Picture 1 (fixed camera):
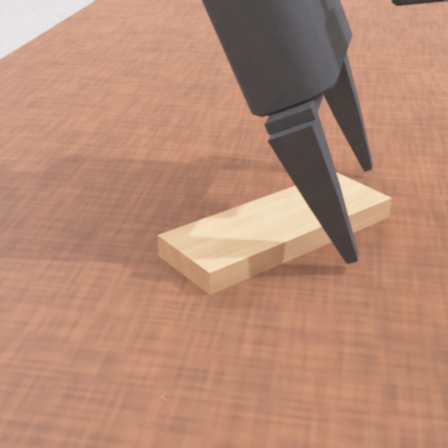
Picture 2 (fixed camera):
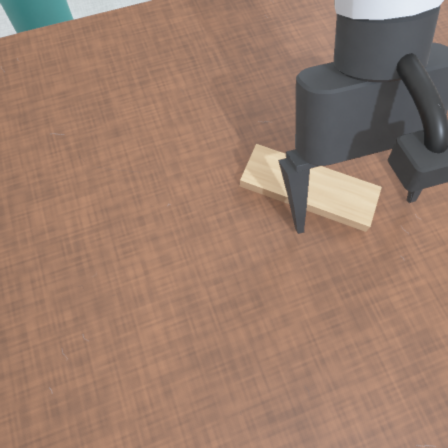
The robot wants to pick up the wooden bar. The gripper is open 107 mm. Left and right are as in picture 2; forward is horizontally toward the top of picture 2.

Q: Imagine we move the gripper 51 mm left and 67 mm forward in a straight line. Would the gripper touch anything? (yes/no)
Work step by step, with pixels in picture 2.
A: Path of the gripper's tip: [356, 216] to [297, 155]
Height above the table: 6 mm to 6 mm
After 37 mm, a finger hits the wooden bar at [275, 192].
Answer: yes
